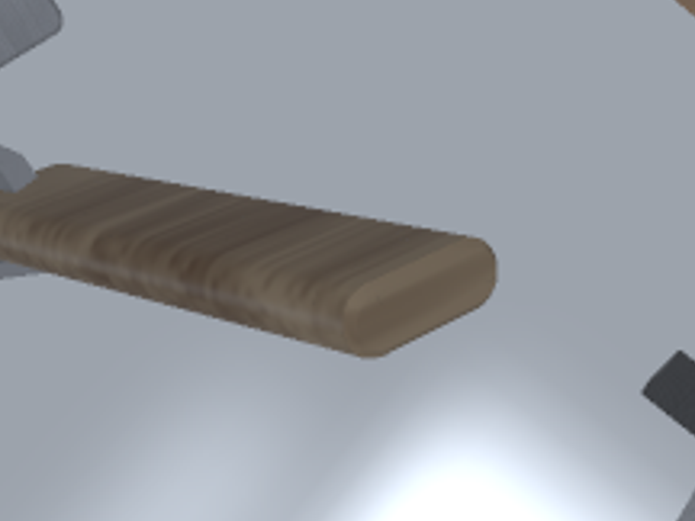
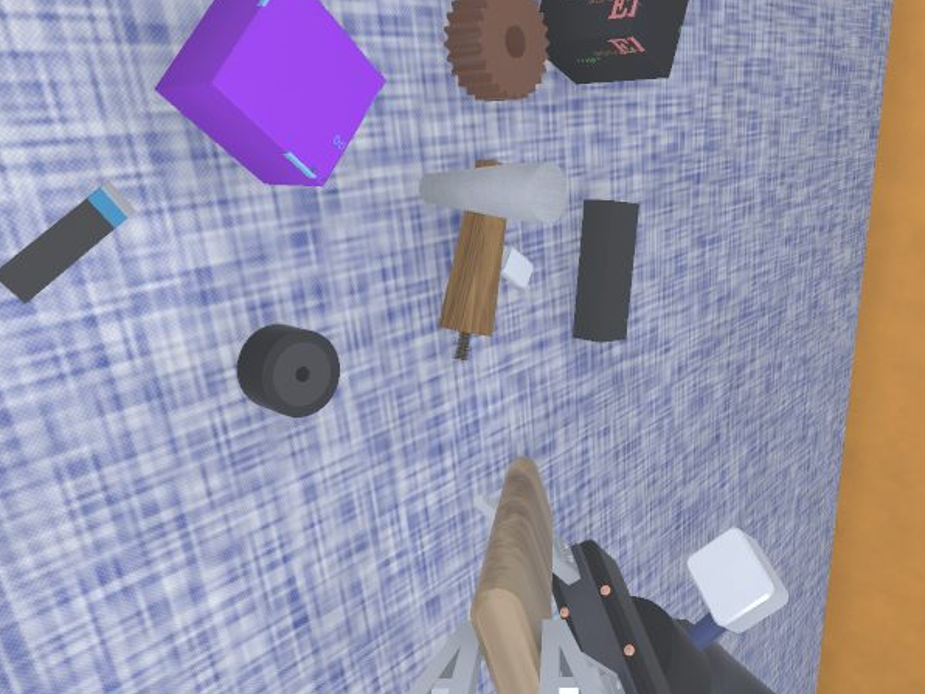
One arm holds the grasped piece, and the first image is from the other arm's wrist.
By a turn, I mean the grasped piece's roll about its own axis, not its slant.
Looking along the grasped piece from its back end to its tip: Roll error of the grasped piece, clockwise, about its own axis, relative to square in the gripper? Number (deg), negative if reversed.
-16

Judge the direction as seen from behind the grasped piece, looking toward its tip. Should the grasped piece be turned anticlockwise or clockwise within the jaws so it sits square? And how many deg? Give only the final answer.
16 degrees clockwise

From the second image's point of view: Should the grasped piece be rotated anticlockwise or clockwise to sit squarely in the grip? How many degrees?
16 degrees clockwise
